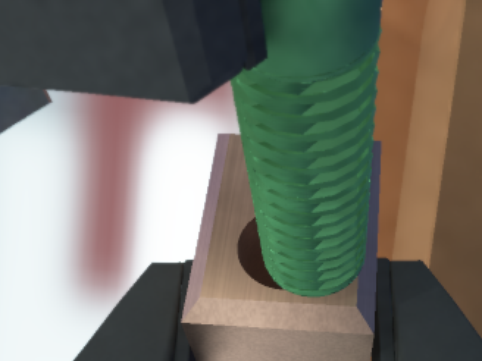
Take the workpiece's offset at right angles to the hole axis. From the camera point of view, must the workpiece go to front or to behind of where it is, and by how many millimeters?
To behind, 3.1 mm
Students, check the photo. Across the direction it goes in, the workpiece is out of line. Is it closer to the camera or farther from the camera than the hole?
Closer
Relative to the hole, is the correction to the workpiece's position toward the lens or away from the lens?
Away from the lens
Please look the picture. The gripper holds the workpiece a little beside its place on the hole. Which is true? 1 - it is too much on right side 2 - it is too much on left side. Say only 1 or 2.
1
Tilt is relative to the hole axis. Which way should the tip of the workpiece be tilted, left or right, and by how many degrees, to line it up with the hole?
Left, 2 degrees
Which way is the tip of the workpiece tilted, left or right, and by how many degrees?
Right, 2 degrees
